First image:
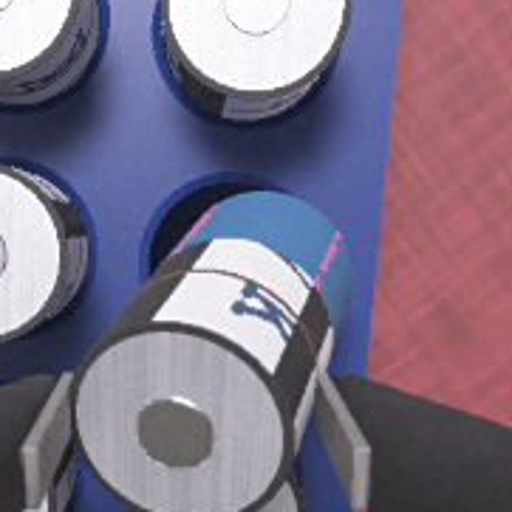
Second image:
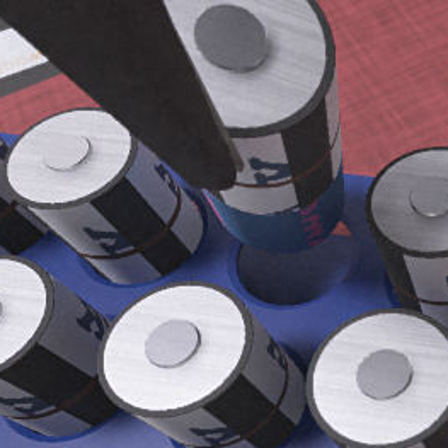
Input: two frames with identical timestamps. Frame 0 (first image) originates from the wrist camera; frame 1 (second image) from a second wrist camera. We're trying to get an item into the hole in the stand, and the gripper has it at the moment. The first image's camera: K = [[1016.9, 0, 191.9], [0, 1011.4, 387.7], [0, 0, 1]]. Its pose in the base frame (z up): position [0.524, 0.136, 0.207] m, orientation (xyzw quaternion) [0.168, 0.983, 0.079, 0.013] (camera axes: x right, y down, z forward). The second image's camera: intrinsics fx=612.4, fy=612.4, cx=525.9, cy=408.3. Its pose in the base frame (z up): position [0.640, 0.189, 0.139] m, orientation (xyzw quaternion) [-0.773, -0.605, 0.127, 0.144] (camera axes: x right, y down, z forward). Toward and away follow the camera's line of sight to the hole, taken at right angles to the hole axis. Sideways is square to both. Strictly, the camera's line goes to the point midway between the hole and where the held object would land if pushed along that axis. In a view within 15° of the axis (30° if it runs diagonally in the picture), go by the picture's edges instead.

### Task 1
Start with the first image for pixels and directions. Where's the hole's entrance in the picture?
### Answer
(230, 265)
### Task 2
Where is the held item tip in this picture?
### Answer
(266, 275)
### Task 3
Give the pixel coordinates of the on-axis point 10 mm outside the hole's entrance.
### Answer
(231, 267)
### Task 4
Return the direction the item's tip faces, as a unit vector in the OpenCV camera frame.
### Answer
[0.26, -0.45, 0.85]
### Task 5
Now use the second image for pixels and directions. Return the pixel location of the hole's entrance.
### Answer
(293, 252)
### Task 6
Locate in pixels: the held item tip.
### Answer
(279, 192)
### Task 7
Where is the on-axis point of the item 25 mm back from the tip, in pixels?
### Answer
(265, 146)
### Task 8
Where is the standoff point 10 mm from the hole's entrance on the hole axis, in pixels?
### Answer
(279, 229)
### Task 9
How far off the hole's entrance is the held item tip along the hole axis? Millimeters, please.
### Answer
17.3 mm
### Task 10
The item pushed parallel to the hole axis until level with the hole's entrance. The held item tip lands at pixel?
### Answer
(303, 234)
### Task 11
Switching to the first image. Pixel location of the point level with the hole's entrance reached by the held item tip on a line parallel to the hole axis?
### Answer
(260, 271)
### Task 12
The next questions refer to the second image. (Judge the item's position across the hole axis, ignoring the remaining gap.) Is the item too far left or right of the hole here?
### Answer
right
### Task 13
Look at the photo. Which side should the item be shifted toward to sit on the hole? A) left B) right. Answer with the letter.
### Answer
A
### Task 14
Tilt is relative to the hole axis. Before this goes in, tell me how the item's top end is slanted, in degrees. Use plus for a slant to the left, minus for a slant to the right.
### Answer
-5°
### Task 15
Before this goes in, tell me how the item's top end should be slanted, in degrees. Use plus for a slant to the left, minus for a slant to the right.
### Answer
+5°
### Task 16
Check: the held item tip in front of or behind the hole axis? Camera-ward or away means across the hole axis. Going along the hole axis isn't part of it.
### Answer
Behind
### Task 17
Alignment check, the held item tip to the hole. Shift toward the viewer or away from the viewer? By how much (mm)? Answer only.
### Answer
Toward, 4.2 mm
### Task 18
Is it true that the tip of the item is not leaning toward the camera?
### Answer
Yes
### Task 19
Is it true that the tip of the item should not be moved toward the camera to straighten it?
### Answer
No
